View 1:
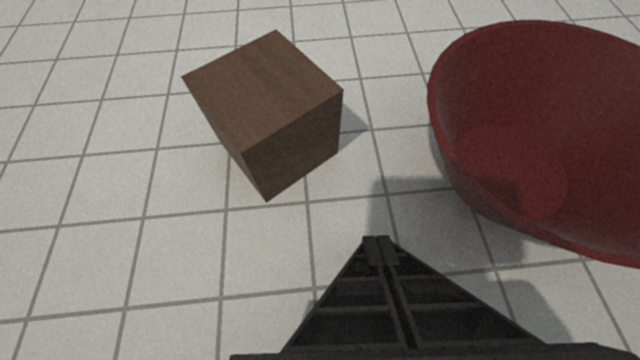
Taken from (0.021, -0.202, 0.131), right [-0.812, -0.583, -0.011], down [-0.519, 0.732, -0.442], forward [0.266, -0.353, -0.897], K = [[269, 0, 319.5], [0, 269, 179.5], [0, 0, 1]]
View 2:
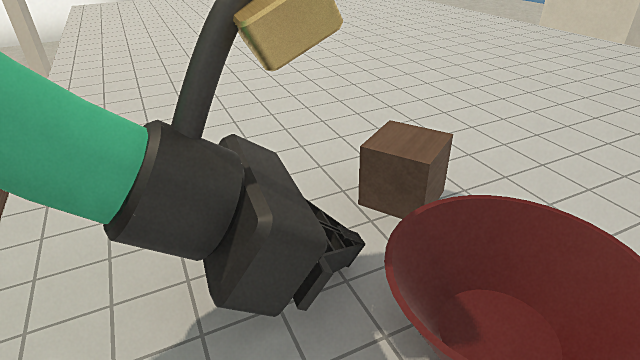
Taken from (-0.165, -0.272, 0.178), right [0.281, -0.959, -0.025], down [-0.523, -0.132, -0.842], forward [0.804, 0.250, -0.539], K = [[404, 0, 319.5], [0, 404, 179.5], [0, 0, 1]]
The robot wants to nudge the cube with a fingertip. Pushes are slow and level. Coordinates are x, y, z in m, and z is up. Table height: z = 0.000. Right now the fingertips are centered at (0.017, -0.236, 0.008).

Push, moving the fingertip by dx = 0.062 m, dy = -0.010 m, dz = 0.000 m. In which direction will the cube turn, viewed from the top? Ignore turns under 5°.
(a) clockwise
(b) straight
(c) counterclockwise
a
